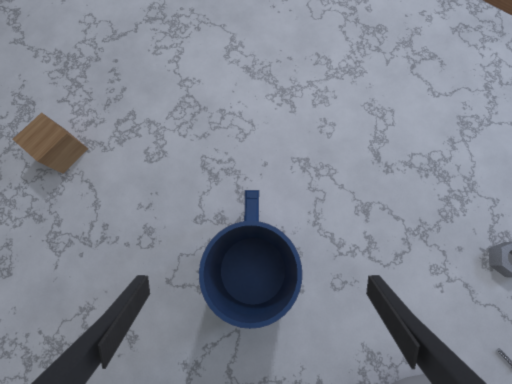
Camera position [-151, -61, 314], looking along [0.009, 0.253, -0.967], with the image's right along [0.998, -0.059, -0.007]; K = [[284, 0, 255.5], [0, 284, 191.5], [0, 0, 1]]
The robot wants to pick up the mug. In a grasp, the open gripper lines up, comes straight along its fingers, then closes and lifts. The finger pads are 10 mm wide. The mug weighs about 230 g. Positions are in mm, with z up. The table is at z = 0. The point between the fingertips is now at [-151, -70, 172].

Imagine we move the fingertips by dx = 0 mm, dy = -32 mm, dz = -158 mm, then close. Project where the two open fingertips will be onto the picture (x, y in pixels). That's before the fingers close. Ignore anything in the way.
[207, 307] and [312, 307]

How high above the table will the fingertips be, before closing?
14 mm

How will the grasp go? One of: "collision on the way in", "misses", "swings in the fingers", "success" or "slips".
slips
